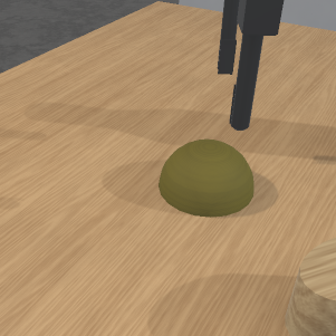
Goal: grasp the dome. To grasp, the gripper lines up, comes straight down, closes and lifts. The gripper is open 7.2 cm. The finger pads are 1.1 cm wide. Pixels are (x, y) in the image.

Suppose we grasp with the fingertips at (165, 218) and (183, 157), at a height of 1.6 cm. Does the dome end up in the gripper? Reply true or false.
false
